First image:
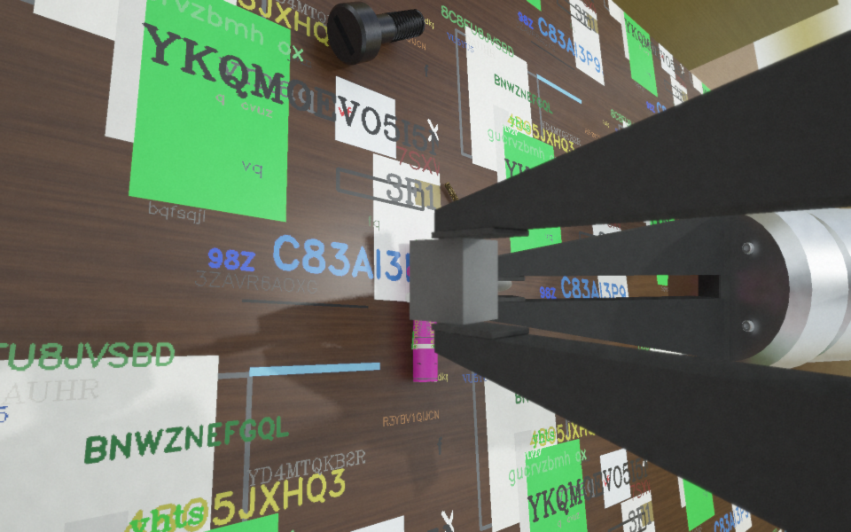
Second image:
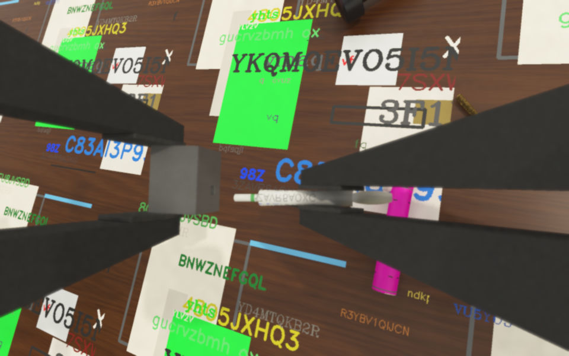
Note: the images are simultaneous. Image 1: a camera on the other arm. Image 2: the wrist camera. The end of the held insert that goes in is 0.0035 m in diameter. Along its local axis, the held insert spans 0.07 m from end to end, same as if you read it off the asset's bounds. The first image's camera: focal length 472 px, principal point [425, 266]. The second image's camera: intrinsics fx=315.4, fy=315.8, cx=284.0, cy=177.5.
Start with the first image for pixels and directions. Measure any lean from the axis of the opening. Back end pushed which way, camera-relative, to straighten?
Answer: Away from the camera.
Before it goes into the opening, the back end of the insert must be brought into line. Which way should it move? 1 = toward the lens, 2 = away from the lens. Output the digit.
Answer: 2
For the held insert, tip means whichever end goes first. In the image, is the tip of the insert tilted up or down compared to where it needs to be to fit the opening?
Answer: down
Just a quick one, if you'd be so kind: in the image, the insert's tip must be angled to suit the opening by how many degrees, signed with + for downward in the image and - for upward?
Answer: -2°
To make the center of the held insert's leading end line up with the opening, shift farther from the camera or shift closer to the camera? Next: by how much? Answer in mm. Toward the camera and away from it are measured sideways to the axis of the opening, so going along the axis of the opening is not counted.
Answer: 24 mm closer
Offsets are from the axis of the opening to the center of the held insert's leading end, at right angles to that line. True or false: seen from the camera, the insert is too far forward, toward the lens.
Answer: False
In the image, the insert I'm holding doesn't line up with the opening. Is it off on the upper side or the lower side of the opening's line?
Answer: lower
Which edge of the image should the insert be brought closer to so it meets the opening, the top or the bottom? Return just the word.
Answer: top
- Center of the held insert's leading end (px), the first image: [408, 297]
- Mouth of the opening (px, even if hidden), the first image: [462, 289]
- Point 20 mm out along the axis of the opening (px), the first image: [494, 287]
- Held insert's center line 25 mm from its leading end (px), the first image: [450, 291]
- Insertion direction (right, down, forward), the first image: [-0.63, 0.00, -0.77]
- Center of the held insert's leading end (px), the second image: [235, 197]
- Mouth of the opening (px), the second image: [212, 190]
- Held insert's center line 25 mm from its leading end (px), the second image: [287, 197]
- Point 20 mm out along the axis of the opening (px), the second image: [261, 192]
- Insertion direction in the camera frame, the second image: [-0.98, -0.03, 0.21]
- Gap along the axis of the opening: 0 mm
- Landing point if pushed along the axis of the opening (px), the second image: [234, 197]
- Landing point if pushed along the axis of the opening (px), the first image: [407, 297]
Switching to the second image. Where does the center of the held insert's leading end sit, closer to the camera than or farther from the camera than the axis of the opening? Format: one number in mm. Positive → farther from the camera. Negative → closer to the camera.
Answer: 24
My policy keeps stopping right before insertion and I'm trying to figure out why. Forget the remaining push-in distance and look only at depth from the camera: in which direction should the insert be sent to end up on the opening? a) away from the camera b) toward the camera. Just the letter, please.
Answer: b
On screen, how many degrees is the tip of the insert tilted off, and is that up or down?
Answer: 2°, down
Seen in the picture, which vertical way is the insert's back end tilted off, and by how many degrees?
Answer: Up, 2°
